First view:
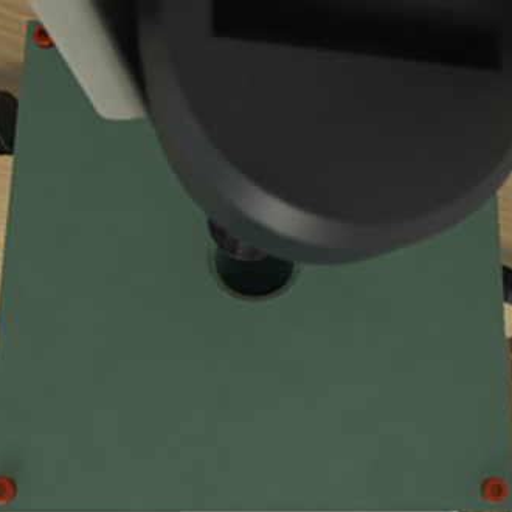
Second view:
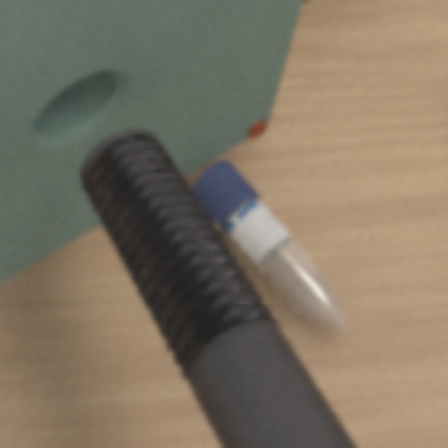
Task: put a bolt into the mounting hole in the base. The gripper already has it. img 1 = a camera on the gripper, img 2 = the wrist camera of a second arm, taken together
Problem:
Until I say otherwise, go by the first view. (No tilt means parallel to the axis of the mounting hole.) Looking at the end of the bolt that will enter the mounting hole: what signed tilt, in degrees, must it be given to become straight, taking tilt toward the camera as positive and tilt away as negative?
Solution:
15.8°
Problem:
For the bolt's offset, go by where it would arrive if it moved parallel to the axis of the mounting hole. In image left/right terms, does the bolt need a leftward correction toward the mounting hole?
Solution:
No
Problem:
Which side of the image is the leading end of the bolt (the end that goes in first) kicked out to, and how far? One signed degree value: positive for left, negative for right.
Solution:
6.4°
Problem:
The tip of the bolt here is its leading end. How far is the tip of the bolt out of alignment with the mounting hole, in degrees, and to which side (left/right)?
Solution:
6.4 degrees, left
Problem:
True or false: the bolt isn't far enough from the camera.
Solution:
False
